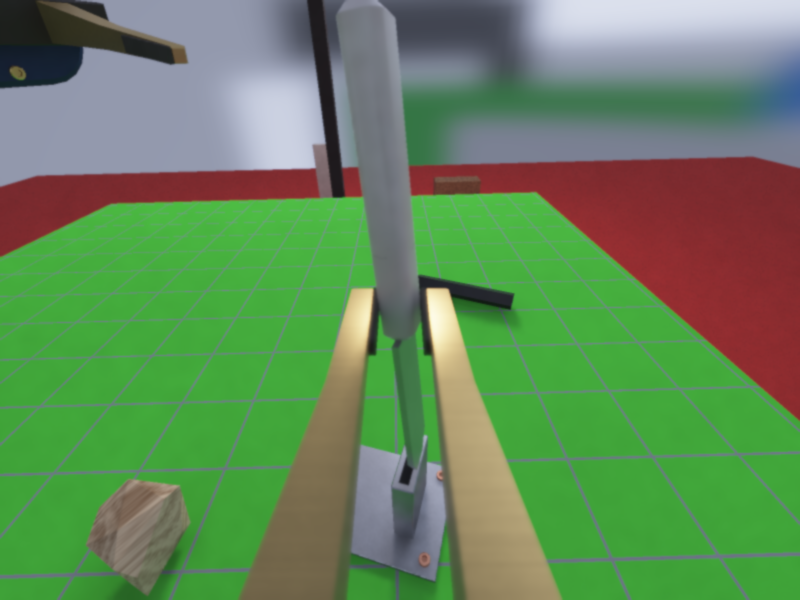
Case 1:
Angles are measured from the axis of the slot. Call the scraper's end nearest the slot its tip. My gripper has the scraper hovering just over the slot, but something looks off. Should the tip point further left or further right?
Further left.
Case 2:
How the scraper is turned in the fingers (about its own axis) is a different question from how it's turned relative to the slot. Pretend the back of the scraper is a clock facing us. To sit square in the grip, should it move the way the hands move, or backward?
It should move backward, 16°.
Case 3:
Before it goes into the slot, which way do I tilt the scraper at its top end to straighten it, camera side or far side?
Camera side
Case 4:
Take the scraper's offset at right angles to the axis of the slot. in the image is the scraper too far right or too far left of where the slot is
too far right
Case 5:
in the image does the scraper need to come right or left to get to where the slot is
left
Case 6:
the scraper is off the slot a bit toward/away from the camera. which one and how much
toward, 3 mm
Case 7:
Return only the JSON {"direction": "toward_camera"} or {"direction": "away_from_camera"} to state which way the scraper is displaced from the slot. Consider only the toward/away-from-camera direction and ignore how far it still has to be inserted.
{"direction": "toward_camera"}
